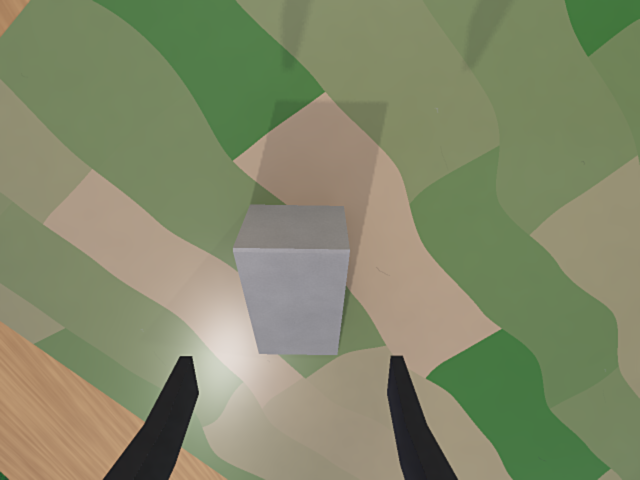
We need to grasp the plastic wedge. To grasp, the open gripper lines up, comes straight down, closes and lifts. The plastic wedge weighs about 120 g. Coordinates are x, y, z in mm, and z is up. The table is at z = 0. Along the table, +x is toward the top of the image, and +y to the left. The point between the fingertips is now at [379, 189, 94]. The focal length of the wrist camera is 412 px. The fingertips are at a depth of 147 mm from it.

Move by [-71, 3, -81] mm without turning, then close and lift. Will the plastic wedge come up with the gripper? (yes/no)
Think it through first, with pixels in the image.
Open fingertips: [242, 362] and [355, 362]
Their height above the table: 12 mm
Way in: clear.
Between the pads: nothing. They close 4 mm short of it.
Answer: no
